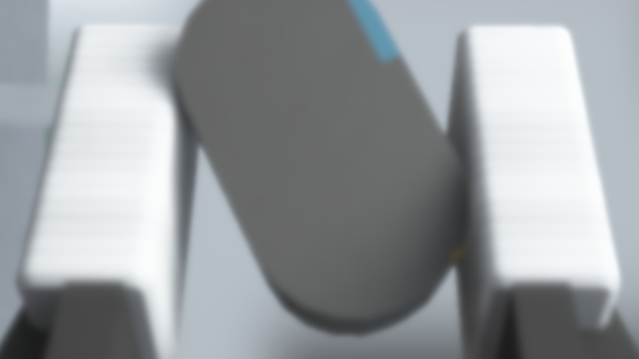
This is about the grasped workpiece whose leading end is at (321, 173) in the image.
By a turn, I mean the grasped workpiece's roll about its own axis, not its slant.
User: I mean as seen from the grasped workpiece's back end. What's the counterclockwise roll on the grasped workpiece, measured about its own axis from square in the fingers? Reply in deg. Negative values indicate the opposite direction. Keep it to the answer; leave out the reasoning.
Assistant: 26.5

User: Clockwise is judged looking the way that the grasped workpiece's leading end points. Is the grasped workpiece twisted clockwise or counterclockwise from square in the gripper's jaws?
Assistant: Counterclockwise
